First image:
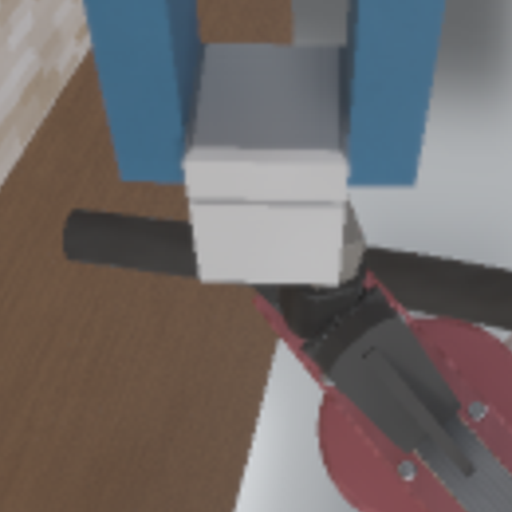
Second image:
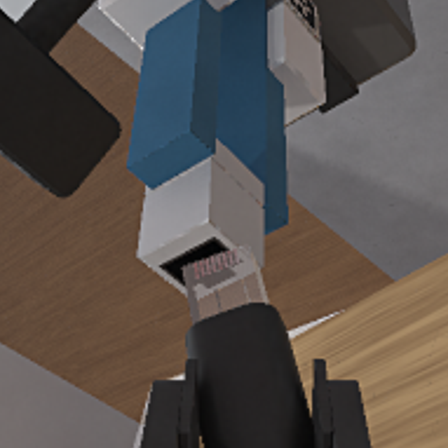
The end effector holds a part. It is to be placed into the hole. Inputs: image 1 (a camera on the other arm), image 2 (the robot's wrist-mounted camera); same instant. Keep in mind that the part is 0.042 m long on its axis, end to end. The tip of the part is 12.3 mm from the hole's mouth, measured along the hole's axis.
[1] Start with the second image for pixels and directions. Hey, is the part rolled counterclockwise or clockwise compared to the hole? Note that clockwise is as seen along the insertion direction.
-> clockwise
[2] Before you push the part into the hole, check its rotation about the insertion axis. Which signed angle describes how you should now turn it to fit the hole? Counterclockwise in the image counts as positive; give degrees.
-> +19.7°
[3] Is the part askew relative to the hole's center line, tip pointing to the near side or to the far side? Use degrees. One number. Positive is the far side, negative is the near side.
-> +4.8
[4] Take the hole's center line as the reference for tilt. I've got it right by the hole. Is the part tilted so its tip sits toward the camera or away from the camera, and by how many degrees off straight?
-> Tip away from the camera, 4.8°
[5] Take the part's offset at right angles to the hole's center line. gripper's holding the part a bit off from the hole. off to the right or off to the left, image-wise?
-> to the right
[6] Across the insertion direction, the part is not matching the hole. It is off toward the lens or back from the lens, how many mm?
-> Toward the lens, 13.5 mm.
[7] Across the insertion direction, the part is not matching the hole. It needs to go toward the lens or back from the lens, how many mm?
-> Back from the lens, 13.5 mm.
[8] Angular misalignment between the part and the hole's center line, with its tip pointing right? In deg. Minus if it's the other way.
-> -10.4
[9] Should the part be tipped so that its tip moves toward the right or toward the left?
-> Its tip should move toward the right.
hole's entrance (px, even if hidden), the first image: (272, 226)
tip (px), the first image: (331, 212)
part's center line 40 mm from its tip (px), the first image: (311, 303)
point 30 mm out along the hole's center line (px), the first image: (275, 339)
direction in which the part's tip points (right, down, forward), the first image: [0.04, -0.52, -0.86]
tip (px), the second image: (220, 266)
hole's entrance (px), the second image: (200, 263)
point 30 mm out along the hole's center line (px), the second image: (192, 401)
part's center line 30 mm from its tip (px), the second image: (253, 412)
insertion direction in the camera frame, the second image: [0.00, -0.73, 0.69]
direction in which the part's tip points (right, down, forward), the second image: [-0.19, -0.66, 0.72]
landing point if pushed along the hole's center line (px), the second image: (222, 214)
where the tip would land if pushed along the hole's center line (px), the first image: (334, 157)
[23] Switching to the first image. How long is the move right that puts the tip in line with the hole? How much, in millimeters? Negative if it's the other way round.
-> -7.9
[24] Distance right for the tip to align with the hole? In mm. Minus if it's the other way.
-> -7.9
